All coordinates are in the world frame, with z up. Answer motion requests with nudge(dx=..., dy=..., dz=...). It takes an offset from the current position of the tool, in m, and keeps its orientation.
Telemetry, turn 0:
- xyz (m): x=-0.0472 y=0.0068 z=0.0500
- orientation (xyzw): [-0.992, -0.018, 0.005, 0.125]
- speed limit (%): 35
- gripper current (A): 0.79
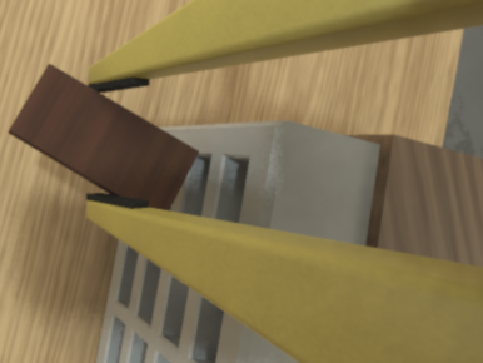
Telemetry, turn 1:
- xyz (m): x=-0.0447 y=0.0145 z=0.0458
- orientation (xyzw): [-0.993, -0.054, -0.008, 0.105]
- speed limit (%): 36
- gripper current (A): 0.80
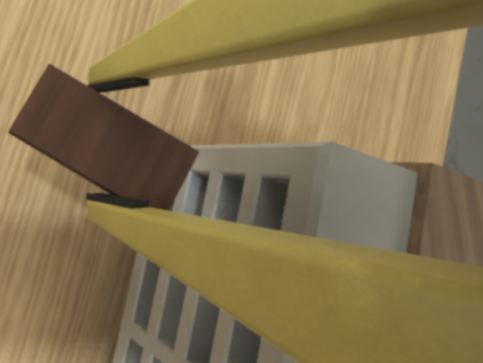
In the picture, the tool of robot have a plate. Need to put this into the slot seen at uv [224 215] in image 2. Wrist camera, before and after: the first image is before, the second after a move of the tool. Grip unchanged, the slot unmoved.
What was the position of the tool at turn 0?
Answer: x=-0.0472 y=0.0068 z=0.0500
